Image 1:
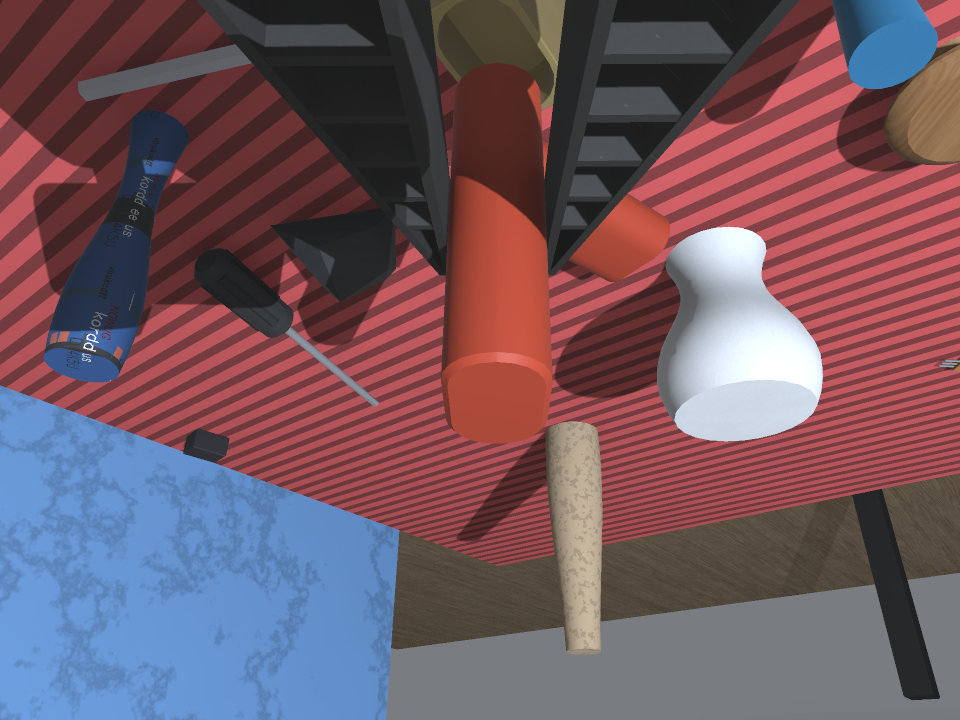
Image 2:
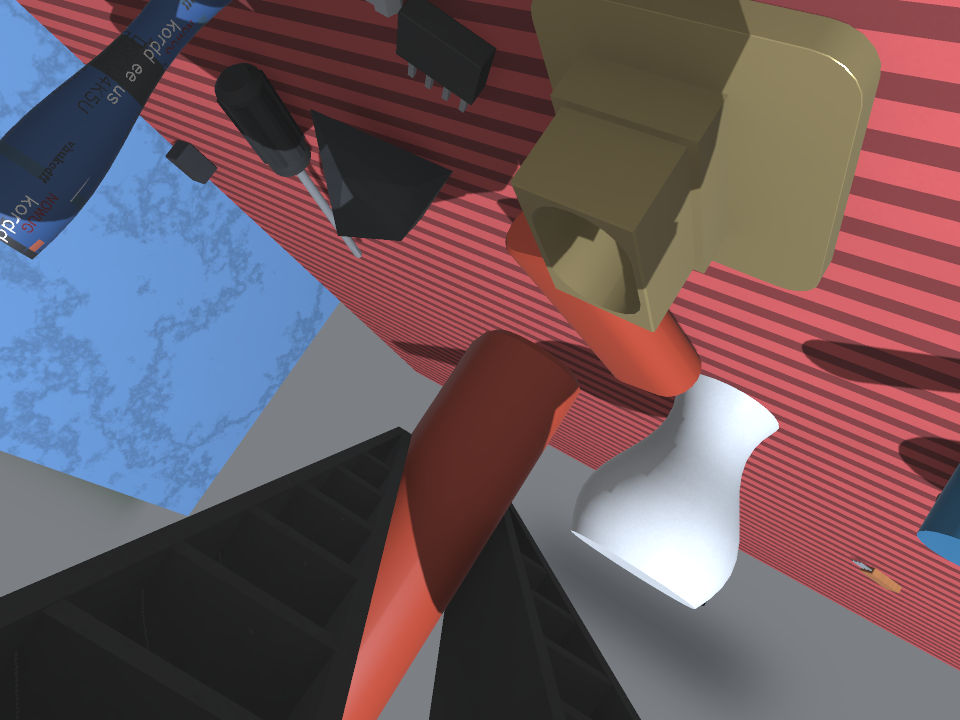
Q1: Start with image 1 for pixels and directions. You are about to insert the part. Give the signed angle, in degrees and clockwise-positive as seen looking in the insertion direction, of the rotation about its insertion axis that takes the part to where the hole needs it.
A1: -32.0°
